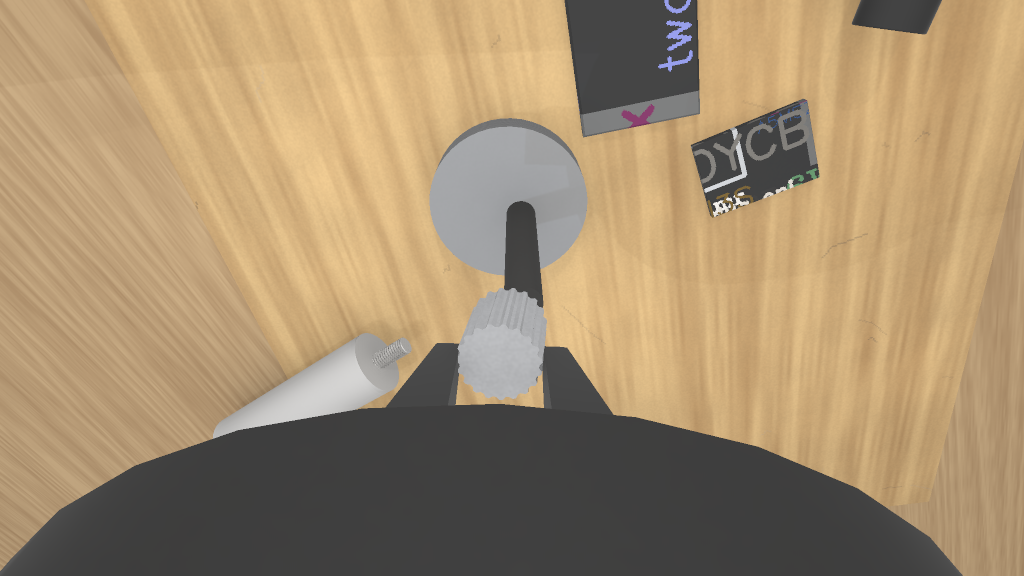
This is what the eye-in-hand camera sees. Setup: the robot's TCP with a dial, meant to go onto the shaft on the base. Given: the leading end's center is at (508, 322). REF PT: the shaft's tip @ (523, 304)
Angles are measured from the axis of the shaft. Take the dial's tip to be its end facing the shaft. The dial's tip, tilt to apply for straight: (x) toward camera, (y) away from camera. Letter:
x
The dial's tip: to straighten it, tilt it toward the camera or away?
Toward, by 7°.
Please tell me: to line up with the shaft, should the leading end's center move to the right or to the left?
right
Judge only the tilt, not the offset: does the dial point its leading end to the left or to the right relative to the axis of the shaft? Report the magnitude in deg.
6 degrees right
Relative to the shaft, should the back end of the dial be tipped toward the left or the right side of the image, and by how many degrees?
Toward the right side, 6 degrees
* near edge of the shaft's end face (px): (523, 286)
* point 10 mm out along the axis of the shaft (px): (524, 330)
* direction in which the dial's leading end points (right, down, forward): [0.12, -0.39, 0.91]
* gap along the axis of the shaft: 7.4 mm
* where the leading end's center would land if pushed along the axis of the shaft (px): (509, 303)
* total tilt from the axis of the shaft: 9 degrees
